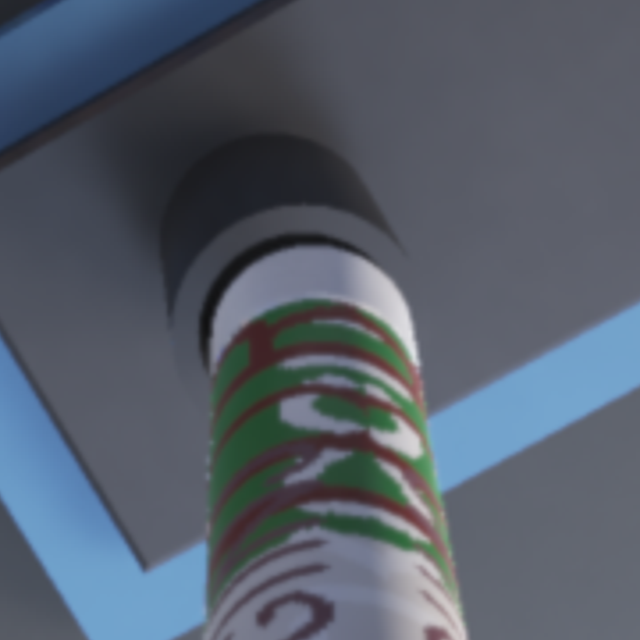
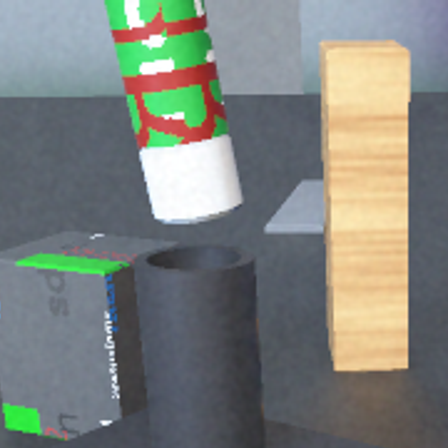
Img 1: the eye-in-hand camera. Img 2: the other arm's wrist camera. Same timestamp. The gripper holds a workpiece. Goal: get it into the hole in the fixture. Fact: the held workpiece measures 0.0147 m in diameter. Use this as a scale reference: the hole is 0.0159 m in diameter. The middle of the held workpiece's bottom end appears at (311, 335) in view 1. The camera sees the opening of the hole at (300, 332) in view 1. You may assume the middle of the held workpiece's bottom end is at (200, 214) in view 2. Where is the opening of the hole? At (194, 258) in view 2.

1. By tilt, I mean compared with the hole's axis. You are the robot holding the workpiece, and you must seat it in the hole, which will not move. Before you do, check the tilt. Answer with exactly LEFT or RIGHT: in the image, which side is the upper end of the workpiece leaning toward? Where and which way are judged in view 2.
LEFT

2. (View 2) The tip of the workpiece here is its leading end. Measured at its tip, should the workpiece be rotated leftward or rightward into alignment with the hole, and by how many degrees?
Leftward, 8°

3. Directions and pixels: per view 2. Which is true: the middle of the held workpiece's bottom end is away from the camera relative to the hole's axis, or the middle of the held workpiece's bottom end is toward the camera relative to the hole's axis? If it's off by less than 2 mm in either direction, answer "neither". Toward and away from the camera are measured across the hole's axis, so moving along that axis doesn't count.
neither

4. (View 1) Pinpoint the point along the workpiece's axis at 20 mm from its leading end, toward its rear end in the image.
(319, 443)

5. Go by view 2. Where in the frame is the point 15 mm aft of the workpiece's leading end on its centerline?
(179, 118)

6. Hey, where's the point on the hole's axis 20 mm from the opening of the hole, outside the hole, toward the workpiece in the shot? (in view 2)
(183, 130)

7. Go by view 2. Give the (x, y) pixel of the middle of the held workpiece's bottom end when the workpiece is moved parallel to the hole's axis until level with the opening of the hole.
(203, 257)

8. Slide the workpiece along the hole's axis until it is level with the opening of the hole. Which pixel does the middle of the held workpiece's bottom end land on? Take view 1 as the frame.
(303, 313)
